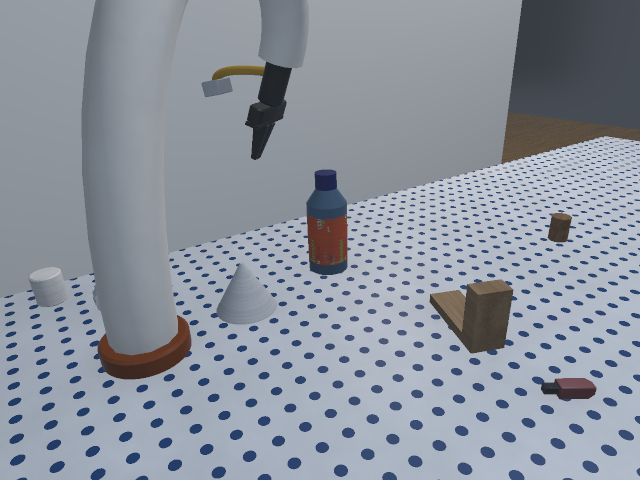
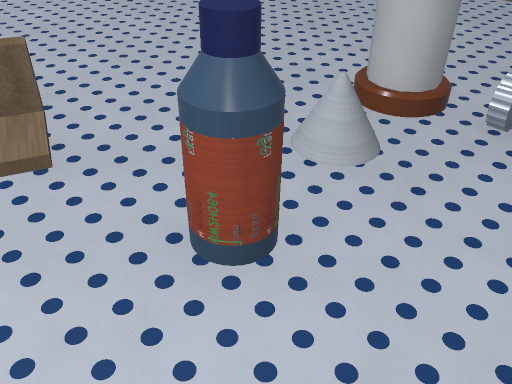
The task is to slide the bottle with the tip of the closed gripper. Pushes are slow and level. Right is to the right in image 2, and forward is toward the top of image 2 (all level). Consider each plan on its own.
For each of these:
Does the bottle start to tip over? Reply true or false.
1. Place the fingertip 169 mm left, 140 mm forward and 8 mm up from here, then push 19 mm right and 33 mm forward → true
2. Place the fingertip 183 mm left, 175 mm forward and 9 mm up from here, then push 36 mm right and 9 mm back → true
